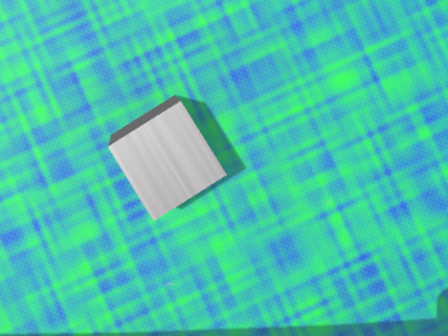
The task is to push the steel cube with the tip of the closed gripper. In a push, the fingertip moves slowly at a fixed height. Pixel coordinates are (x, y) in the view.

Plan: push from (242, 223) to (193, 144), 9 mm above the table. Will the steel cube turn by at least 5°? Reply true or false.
true
